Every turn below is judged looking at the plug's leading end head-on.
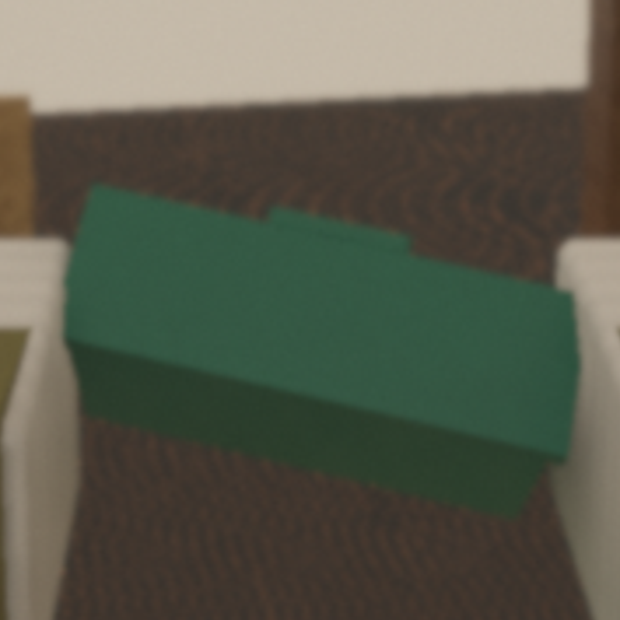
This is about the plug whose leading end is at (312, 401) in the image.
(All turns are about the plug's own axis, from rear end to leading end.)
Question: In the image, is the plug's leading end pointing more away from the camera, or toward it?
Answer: away

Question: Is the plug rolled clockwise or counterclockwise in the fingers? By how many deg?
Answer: counterclockwise, 13 degrees
